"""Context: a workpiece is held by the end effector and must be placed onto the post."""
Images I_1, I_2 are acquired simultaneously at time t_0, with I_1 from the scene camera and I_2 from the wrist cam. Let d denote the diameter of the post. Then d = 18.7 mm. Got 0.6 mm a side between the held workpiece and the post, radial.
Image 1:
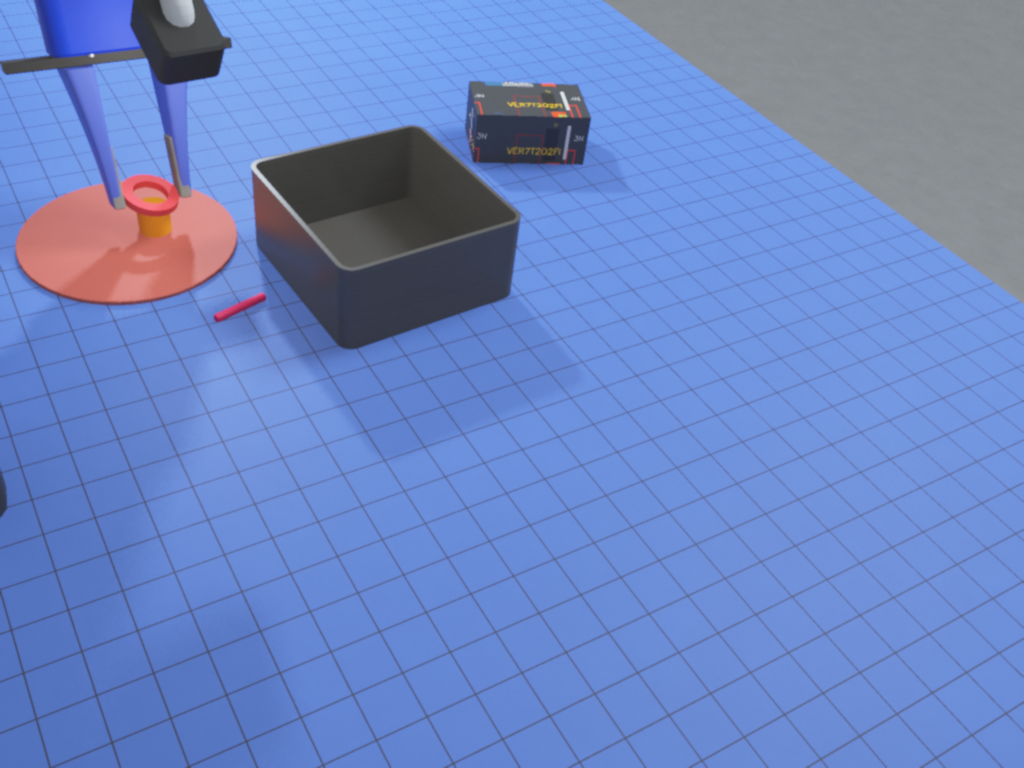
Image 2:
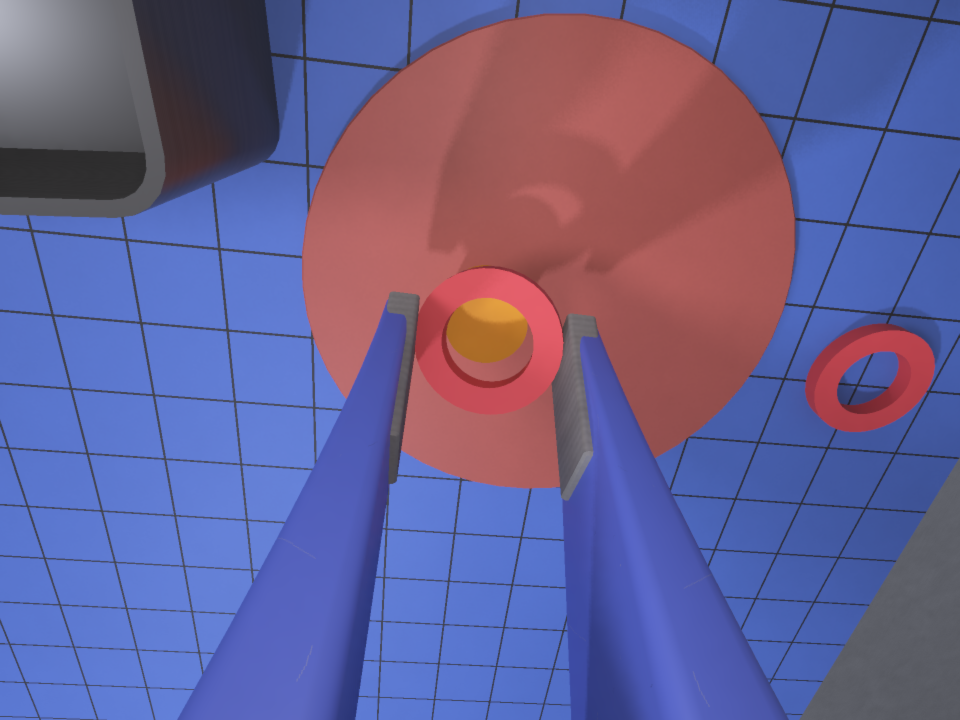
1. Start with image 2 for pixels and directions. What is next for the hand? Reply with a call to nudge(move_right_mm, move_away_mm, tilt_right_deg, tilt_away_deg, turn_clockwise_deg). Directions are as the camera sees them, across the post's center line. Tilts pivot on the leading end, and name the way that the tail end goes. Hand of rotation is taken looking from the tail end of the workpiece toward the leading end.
nudge(-0.5, -1.2, 9, 12, 0)
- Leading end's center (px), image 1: [149, 198]
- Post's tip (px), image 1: [152, 205]
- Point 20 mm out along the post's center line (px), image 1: [147, 176]
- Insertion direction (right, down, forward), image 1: [-0.11, 0.73, 0.67]
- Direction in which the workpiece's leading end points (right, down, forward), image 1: [-0.36, 0.65, 0.66]
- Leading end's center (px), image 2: [490, 338]
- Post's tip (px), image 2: [486, 326]
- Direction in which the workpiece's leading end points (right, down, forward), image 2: [0.15, -0.26, 0.95]
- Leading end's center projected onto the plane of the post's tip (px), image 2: [489, 330]
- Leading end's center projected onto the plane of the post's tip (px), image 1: [150, 204]

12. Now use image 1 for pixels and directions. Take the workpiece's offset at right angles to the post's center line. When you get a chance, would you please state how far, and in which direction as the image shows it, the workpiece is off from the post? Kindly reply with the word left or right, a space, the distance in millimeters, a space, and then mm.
left 0.9 mm

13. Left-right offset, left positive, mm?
0.9 mm
